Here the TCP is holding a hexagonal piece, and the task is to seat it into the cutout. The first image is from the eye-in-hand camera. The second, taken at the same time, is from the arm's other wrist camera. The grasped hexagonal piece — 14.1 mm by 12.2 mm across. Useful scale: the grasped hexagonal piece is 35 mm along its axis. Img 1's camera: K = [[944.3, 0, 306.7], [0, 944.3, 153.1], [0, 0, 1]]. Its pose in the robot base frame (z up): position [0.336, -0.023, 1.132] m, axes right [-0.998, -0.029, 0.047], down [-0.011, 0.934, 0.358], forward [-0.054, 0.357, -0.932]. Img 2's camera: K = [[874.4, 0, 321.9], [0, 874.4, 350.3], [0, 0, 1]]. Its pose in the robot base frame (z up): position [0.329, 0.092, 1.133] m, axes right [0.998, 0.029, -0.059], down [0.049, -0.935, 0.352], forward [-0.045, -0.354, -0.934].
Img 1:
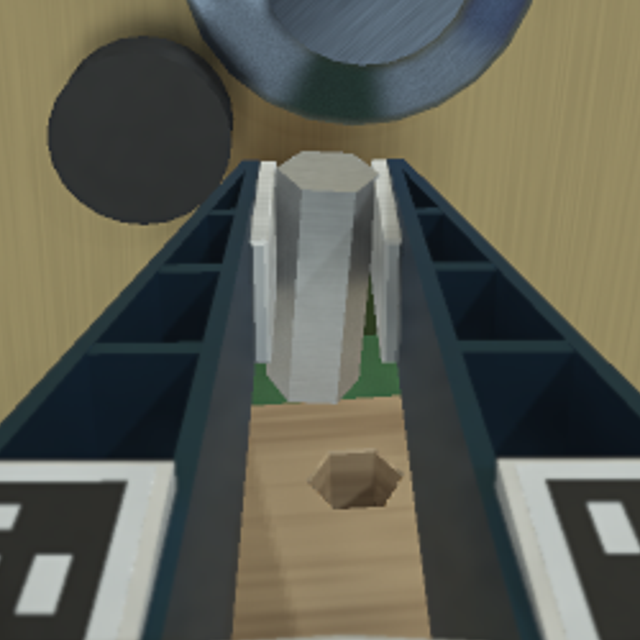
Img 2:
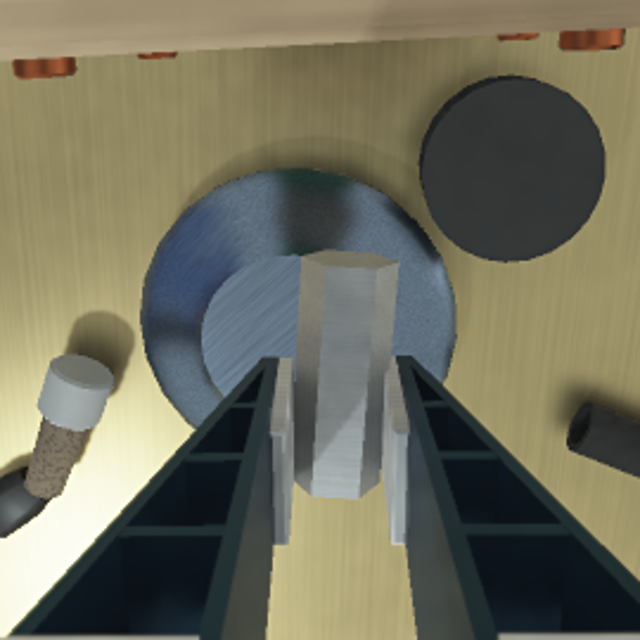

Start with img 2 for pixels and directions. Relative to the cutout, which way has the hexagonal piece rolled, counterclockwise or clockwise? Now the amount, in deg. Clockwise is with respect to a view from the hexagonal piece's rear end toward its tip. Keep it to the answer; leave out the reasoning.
3° clockwise
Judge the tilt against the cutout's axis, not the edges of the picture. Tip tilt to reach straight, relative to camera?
4° toward the camera.
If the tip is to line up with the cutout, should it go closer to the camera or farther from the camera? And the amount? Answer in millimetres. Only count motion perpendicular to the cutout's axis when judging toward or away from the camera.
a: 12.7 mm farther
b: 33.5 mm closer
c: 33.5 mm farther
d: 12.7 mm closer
a
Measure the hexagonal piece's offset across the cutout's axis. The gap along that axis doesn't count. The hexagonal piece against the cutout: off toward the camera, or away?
toward the camera
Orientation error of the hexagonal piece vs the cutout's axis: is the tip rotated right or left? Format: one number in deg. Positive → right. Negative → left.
+6
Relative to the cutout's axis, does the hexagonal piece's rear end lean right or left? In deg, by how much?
6° left
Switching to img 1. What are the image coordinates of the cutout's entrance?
(355, 477)
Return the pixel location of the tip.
(312, 376)
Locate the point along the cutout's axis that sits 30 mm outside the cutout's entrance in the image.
(349, 330)
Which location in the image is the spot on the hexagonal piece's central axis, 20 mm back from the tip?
(321, 264)
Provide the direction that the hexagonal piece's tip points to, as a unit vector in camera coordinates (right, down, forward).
[-0.06, 0.91, 0.42]
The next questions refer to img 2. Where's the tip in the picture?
(350, 259)
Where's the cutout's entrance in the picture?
(298, 39)
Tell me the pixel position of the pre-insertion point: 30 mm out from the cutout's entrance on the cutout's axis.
(309, 241)
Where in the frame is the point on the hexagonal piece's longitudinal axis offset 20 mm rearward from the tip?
(341, 389)
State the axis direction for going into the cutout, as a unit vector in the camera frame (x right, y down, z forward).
[-0.05, -0.94, -0.35]
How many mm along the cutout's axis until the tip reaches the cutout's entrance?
30.0 mm
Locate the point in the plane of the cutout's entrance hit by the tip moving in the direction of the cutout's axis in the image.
(341, 38)
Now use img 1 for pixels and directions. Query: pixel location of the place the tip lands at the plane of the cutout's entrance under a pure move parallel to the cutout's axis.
(321, 531)
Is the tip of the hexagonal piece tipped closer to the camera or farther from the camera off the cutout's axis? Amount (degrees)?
4° farther
